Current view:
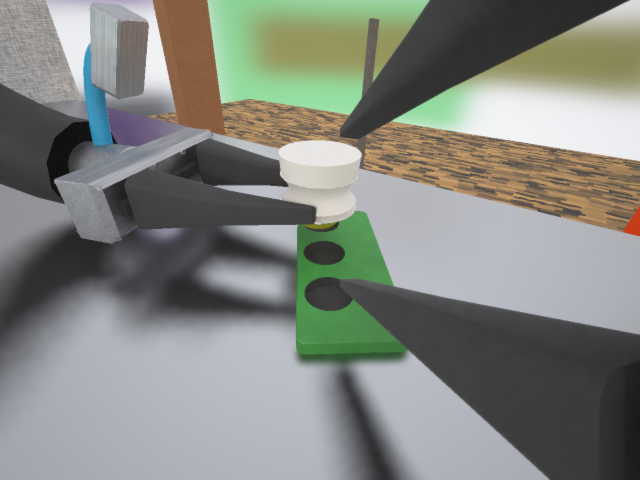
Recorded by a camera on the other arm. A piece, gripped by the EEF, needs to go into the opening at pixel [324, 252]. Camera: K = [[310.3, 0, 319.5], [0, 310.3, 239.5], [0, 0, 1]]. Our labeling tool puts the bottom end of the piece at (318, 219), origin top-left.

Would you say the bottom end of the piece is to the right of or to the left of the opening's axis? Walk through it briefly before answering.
Lower end at (318, 219), opening at (324, 252)
Gap along the axis ≈ 18.7 mm
Pushed straight in, it lands at (317, 238)
Its miss has a component of 7.3 px to the left
Scale that way ≈ 1.24 px/mm
Offset = 7.3 / 1.24 = 5.9 mm
So: left

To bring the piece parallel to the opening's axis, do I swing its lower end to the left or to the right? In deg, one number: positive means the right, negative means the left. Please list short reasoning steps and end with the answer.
Lower end at (318, 219)
50 mm back along its center line: (319, 157)
If it were straight, that would be at (319, 157)
The difference has a component of 0.0 px to the right
At about 1.41 px/mm, that's 0.0 / 1.41 = 0.0 mm
Its top leans asin(0.0 / 50) = 0° that way
So: 0

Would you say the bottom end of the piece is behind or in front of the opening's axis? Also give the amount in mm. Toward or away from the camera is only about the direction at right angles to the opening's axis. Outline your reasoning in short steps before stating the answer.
Lower end at (318, 219), opening at (324, 252)
Gap along the axis ≈ 18.7 mm
Pushed straight in, it lands at (317, 238)
Its miss has a component of 13.1 px away from the viewer
Scale that way ≈ 0.7 px/mm
Offset = 13.1 / 0.7 = 18.7 mm
So: behind, 18.7 mm

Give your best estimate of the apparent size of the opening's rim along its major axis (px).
41 px

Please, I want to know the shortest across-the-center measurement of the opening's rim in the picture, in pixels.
24 px

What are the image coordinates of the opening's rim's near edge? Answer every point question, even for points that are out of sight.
(324, 265)

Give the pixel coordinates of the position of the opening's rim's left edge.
(303, 251)

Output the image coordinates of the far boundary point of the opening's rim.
(324, 240)

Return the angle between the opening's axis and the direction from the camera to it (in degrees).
55°

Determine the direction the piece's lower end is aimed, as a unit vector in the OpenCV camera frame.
[-0.03, 0.84, 0.55]
